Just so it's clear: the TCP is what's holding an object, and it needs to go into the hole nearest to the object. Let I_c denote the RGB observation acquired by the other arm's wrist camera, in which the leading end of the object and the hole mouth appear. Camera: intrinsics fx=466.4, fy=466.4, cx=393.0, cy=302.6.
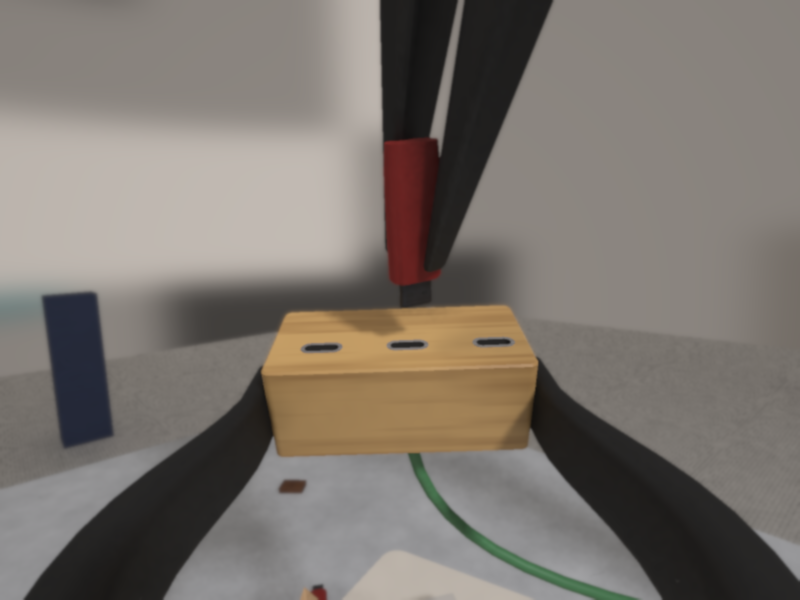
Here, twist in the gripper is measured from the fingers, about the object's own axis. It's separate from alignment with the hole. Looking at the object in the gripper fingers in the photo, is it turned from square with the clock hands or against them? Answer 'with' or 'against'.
with
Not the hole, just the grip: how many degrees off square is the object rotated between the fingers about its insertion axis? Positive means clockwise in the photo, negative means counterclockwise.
26°
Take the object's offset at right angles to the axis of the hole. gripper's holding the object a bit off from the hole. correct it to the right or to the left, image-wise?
to the left
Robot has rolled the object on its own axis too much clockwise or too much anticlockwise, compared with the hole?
anticlockwise
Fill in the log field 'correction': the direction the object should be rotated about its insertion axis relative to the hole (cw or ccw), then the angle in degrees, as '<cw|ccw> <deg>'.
cw 21
